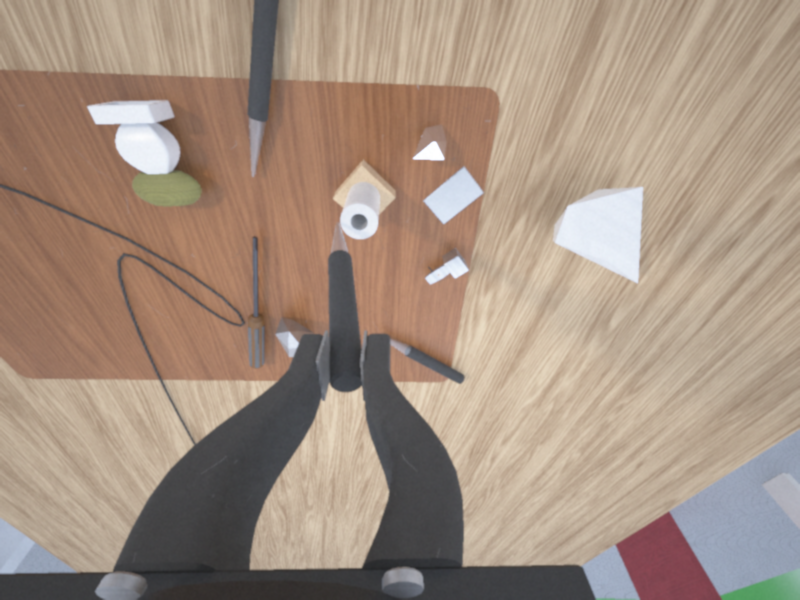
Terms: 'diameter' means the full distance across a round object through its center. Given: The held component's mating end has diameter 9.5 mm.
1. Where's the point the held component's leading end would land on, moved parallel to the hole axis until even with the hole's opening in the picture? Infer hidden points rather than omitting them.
(338,222)
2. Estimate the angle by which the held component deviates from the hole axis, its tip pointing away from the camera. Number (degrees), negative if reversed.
-1
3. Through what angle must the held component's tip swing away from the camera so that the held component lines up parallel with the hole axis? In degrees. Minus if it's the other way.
1
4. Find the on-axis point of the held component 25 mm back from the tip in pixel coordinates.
(339,247)
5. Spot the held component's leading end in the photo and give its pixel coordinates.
(337,223)
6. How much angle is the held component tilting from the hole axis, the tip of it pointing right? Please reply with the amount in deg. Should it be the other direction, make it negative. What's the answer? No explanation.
-10
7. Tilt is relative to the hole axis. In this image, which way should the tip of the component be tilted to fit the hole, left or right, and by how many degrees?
Right, 10 degrees
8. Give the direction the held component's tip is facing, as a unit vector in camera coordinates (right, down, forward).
[-0.17, -0.65, 0.74]
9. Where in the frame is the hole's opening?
(359,222)
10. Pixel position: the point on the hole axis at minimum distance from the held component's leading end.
(358,223)
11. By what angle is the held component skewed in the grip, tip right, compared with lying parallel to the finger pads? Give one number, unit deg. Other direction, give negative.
-9
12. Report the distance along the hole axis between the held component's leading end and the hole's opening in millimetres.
2.2 mm
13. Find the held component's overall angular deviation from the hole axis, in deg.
10
